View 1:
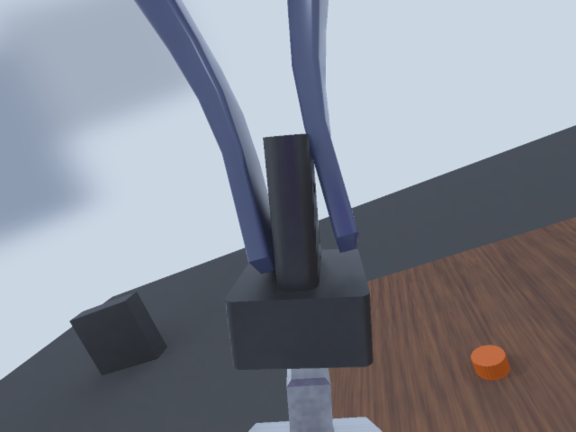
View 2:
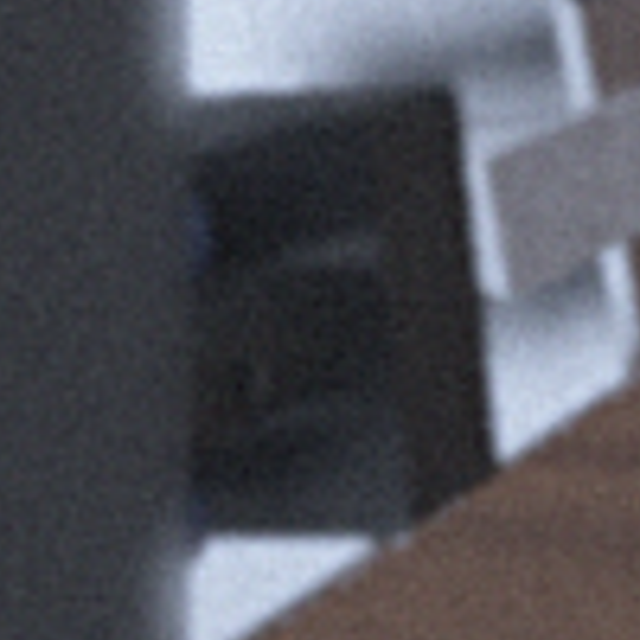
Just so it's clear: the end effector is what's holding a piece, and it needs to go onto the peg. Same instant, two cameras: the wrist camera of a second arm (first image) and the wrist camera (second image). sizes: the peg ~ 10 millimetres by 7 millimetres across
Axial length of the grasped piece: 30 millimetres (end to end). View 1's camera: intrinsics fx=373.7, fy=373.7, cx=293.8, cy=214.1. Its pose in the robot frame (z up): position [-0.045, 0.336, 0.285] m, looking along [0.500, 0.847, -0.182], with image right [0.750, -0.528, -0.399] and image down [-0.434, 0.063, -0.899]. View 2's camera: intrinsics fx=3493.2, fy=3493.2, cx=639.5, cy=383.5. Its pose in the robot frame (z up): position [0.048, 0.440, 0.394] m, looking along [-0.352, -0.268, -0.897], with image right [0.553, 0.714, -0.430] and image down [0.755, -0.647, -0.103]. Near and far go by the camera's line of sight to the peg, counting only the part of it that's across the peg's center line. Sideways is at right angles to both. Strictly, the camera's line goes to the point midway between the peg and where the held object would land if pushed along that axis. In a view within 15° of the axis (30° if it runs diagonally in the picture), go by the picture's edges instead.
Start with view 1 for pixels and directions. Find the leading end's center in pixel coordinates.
(306, 329)
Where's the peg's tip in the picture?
(307, 362)
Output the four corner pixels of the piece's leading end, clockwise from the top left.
(260, 303), (360, 299), (374, 368), (230, 371)
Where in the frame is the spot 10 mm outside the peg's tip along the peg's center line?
(303, 308)
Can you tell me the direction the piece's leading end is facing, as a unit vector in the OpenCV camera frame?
[0.08, 0.98, 0.18]
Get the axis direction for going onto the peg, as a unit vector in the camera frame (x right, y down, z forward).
[0.06, 0.98, 0.20]
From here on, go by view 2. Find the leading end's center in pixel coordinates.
(271, 290)
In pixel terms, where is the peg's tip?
(396, 246)
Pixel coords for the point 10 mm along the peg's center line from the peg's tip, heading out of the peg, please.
(296, 291)
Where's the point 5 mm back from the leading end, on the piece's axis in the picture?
(219, 312)
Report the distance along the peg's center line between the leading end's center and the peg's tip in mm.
7.6 mm
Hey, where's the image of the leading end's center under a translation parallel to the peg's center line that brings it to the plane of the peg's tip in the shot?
(349, 256)
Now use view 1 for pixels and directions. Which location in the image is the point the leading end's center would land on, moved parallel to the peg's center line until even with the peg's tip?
(309, 372)
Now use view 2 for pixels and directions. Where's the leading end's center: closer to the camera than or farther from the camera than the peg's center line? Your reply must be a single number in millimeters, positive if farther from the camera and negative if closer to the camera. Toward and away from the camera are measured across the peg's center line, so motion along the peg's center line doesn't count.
2.7
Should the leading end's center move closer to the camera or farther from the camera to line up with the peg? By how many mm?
2.7 mm closer
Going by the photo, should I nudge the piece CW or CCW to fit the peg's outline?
Nudge it 5° CCW.
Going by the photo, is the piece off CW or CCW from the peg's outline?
It's off 5° CW.
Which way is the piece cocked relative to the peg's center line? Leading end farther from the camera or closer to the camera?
Farther
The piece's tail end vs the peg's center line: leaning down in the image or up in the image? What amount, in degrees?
1° up
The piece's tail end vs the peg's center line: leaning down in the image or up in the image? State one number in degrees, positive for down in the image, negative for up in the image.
-1
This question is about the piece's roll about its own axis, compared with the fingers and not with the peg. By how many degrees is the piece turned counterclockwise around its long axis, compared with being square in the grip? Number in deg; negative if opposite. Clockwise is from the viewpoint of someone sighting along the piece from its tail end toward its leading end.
1
